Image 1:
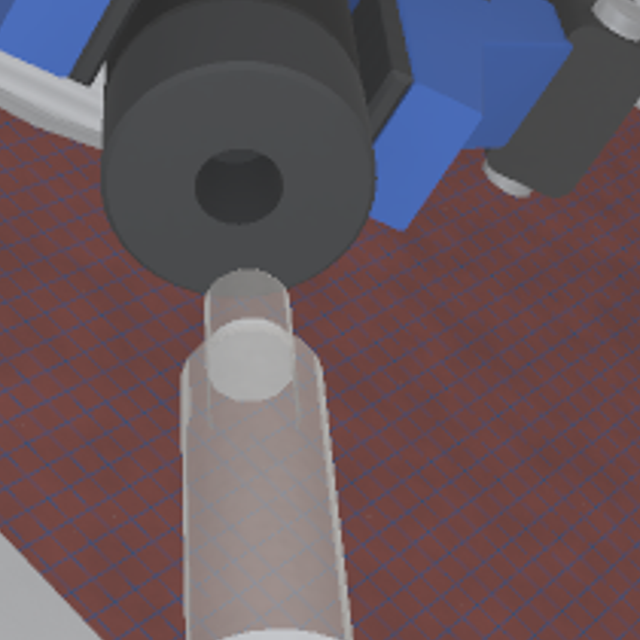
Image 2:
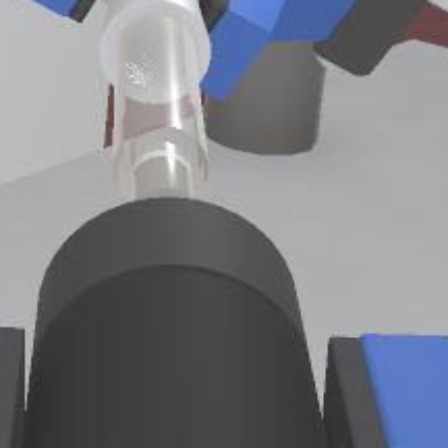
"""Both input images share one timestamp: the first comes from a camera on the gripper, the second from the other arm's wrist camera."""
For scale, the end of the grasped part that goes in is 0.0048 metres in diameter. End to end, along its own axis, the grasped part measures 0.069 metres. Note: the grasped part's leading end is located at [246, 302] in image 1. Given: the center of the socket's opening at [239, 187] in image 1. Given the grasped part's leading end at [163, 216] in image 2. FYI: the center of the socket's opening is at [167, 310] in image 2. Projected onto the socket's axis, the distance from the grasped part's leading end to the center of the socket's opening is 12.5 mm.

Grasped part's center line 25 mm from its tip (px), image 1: [267, 611]
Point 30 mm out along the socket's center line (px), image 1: [259, 504]
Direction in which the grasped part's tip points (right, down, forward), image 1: [-0.04, -0.56, 0.83]
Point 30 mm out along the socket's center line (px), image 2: [159, 114]
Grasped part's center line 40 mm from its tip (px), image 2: [153, 20]
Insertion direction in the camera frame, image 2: [0.00, 0.30, -0.95]
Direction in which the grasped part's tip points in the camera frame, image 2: [0.00, 0.30, -0.96]
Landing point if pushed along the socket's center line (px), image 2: [167, 310]
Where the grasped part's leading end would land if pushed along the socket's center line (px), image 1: [239, 187]

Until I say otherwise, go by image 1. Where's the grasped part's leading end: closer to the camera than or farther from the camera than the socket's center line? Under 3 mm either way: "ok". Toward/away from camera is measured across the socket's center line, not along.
ok
